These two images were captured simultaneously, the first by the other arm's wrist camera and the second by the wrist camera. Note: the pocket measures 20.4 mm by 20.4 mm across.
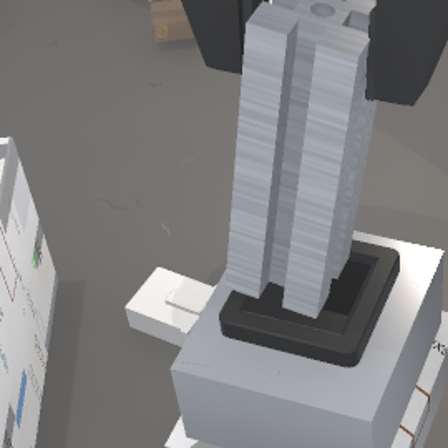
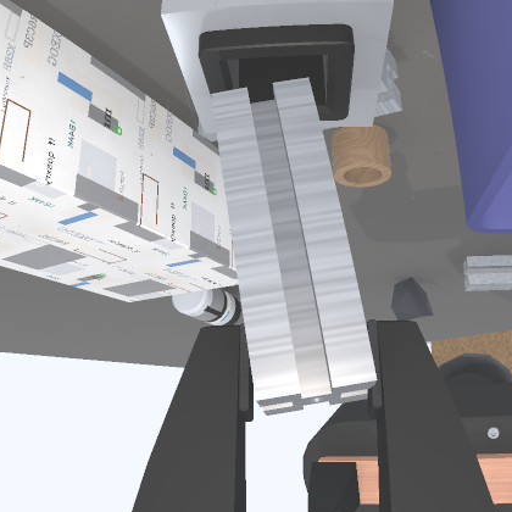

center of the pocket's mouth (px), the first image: (310, 283)
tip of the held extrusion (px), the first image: (288, 271)
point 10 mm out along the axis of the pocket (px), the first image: (307, 250)
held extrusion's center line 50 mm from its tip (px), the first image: (314, 72)
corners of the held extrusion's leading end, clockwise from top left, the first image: (261, 227), (348, 257), (316, 318), (225, 287)
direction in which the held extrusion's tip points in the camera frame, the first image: [-0.10, 0.66, 0.75]
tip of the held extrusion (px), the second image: (264, 113)
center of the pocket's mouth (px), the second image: (280, 87)
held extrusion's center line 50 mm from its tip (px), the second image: (304, 332)
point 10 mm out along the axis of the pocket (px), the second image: (281, 126)
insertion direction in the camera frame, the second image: [-0.02, -0.99, 0.12]
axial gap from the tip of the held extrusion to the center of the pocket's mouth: 5.0 mm
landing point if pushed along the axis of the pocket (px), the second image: (263, 94)
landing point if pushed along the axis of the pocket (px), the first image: (289, 288)
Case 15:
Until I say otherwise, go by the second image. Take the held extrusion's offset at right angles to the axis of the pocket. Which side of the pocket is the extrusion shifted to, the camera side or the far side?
The far side, 2.7 mm.
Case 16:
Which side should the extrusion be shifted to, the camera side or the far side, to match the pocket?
The camera side, 2.7 mm.
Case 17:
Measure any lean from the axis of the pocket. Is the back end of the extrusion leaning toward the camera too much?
Yes
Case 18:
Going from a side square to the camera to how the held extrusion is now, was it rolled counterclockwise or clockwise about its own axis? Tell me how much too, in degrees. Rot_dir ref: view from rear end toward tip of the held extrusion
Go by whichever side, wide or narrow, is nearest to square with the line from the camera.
clockwise, 1 deg
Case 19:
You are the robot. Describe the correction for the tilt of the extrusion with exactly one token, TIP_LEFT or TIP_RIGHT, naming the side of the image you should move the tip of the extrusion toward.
TIP_RIGHT
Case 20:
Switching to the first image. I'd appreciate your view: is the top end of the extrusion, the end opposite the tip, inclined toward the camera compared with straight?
No
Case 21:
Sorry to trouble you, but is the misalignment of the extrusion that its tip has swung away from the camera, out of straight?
No
